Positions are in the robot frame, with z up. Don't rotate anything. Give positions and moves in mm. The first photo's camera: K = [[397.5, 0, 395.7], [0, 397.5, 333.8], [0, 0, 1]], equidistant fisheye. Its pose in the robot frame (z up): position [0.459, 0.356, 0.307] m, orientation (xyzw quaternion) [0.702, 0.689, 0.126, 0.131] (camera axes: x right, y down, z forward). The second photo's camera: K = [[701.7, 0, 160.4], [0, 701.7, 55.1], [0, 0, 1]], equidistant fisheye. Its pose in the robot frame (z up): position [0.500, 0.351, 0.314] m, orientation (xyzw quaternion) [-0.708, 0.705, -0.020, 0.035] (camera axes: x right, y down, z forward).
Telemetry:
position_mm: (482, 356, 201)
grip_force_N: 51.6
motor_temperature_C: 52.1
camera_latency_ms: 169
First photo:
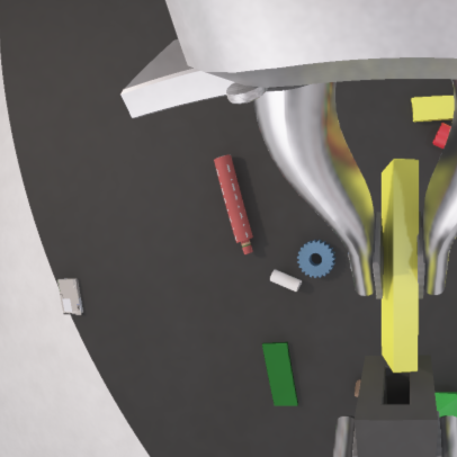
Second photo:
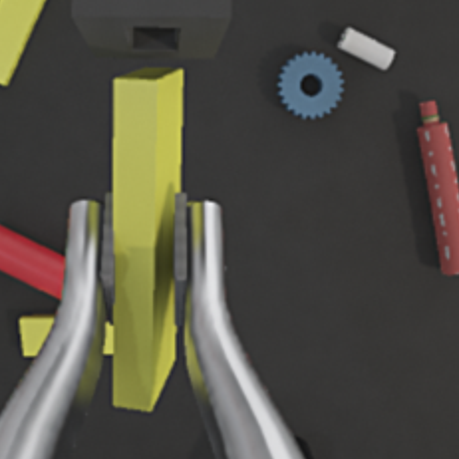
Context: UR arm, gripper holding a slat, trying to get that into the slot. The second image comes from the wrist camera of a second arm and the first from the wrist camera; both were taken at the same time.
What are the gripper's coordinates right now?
(482, 356, 201)
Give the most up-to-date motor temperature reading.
52.1 C
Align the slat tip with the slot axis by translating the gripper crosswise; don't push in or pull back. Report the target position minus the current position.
(0, 0, 4)
